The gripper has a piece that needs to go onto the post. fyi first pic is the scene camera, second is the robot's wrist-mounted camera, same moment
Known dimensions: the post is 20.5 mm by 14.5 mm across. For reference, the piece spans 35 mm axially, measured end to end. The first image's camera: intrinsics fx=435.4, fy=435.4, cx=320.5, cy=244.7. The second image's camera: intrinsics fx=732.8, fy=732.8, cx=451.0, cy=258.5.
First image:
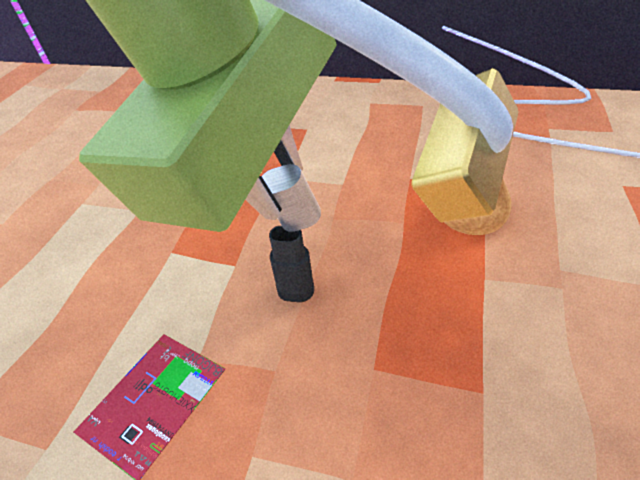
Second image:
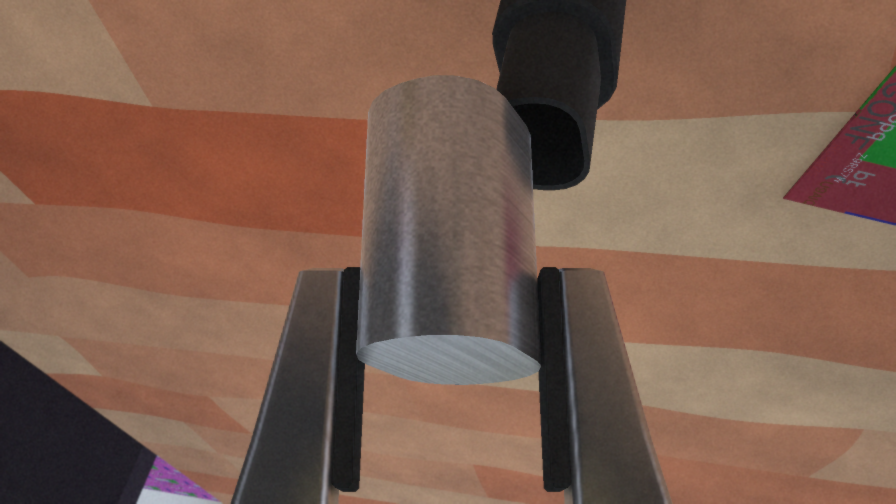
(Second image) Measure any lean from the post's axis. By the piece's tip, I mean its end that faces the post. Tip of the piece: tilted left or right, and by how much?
Left by 12°
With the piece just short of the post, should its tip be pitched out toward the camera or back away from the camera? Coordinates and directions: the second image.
Back away from the camera
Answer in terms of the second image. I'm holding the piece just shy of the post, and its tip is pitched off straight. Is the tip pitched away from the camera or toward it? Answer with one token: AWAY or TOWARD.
TOWARD
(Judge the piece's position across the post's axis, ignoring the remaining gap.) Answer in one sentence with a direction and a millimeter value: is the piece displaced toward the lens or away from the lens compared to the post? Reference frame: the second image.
It is displaced 4.0 mm toward the lens.
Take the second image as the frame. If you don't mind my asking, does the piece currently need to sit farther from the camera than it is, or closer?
farther
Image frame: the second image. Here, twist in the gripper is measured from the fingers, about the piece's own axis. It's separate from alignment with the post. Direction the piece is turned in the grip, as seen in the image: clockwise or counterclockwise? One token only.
counterclockwise
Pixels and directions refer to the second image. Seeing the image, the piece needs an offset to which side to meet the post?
The right
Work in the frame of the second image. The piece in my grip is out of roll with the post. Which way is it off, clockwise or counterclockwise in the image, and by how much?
Counterclockwise, by 11°.
